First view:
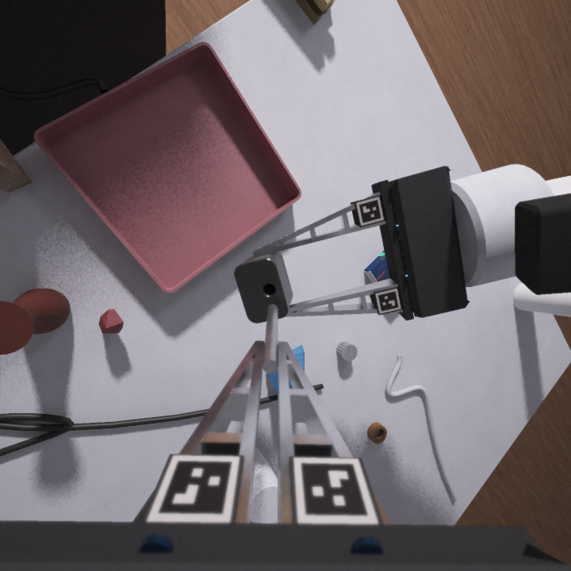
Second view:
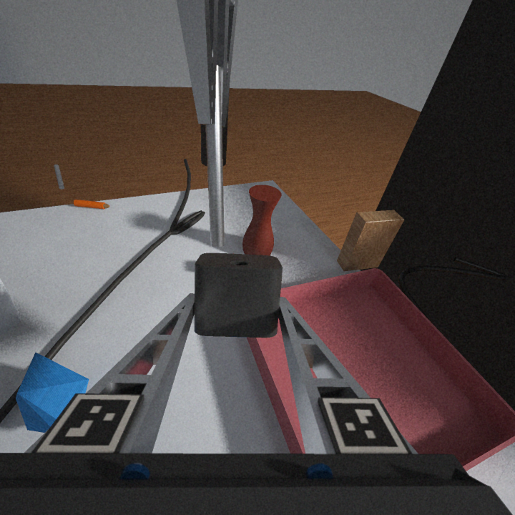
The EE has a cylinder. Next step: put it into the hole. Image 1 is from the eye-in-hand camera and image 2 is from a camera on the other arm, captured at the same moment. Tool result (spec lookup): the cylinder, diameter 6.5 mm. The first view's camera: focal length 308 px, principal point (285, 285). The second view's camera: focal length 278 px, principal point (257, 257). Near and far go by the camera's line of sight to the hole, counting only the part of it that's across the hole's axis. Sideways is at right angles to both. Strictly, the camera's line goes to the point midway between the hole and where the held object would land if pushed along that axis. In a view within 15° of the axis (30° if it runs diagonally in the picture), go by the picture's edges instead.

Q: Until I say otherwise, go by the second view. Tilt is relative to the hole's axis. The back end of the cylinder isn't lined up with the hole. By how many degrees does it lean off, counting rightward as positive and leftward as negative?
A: -3°
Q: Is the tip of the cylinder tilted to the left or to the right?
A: The tip is tilted to the right.
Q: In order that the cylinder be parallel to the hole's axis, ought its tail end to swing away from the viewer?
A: Yes
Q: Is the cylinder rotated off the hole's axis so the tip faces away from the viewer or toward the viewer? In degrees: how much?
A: Away, 8°
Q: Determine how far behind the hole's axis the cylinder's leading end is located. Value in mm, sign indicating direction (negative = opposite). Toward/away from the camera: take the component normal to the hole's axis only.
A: -0.4
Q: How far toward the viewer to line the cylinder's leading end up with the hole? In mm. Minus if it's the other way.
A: -0.4
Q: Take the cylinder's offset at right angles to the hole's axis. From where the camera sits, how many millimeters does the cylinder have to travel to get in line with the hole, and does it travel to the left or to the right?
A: 10.6 mm, to the right
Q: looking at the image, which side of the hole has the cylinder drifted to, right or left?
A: left
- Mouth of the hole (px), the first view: (269, 290)
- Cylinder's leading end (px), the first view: (272, 309)
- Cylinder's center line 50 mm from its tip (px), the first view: (271, 344)
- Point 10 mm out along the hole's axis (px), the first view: (266, 294)
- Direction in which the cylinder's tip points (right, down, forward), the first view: [-0.03, -0.26, 0.96]
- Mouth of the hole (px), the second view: (239, 262)
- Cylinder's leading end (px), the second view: (217, 244)
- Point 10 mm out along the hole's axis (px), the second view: (240, 242)
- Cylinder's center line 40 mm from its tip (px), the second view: (214, 153)
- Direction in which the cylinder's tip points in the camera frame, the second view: [-0.02, 0.93, 0.36]
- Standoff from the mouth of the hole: 8.4 mm
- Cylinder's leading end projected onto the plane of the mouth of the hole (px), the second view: (217, 262)
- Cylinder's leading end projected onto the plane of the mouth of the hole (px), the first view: (274, 304)
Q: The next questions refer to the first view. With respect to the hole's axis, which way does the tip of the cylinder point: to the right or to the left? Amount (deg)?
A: Left, 8°
